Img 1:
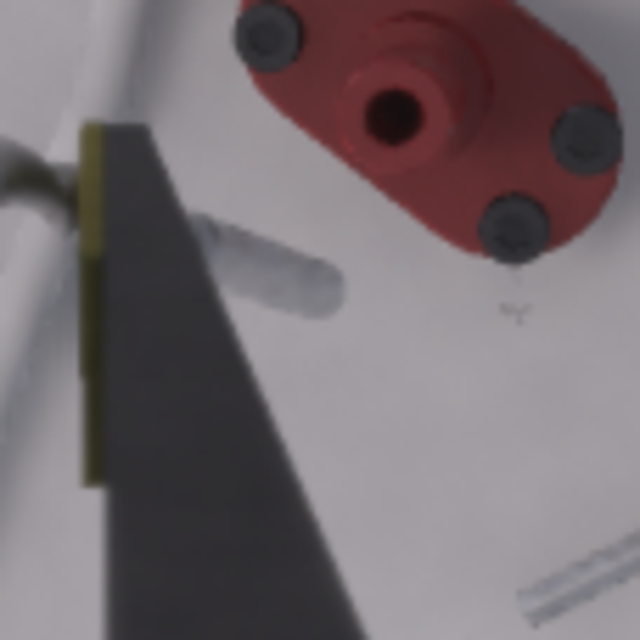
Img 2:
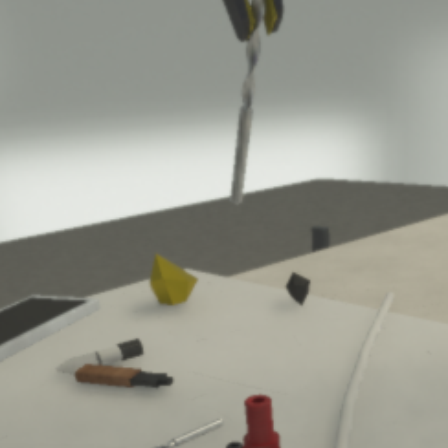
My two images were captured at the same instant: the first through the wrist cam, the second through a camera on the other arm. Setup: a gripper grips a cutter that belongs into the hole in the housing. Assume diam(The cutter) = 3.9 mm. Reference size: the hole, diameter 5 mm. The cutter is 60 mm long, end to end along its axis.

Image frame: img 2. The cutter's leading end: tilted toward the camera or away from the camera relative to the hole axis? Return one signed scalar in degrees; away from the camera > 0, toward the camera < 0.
14
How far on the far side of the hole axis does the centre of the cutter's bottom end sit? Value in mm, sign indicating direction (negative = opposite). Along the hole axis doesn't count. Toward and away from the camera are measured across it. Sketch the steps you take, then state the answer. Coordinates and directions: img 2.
Leading end at (235, 201), hole at (257, 399)
Gap along the axis ≈ 67.7 mm
Pushed straight in, it lands at (253, 396)
Its miss has a component of 4.0 px away from the camera
Scale that way ≈ 1.13 px/mm
Offset = 4.0 / 1.13 = 3.5 mm
Final answer: 3.5
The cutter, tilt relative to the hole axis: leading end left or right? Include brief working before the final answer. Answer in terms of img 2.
Leading end at (235, 201)
30 mm back along its center line: (248, 95)
If it were straight, that would be at (225, 90)
The difference has a component of 21.7 px right
At about 3.48 px/mm, that's 21.7 / 3.48 = 6.2 mm
Its back end leans asin(6.2 / 30) = 12° that way, so its leading end points left
Final answer: Left
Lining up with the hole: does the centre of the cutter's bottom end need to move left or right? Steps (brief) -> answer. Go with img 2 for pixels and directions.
Leading end at (235, 201), hole at (257, 399)
Gap along the axis ≈ 67.7 mm
Pushed straight in, it lands at (253, 396)
Its miss has a component of 3.6 px left
Scale that way ≈ 2.69 px/mm
Offset = 3.6 / 2.69 = 1.3 mm
Final answer: Right
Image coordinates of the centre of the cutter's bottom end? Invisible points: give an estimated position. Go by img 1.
(318, 291)
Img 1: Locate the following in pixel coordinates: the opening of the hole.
(394, 117)
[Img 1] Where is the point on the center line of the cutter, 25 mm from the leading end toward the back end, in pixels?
(196, 248)
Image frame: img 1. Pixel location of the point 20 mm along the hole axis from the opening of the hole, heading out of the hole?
(373, 145)
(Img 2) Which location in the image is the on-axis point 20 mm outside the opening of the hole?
(253, 348)
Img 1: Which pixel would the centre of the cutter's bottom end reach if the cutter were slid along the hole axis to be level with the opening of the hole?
(403, 160)
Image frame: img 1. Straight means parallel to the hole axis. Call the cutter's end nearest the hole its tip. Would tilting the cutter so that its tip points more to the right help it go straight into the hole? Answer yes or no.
no
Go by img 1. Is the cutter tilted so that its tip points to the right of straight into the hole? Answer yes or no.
yes
